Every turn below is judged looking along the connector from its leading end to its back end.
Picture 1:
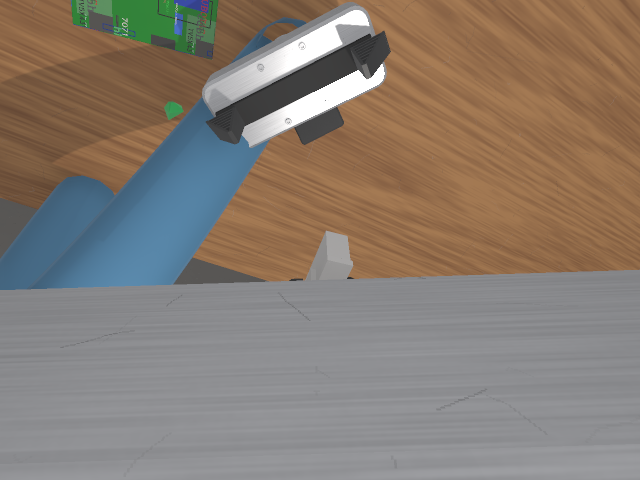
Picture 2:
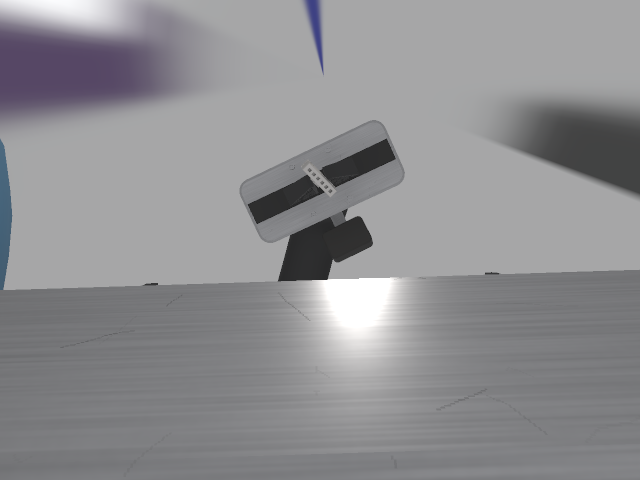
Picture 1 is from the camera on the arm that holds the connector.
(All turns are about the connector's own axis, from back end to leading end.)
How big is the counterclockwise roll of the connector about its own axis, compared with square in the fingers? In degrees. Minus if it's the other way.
19
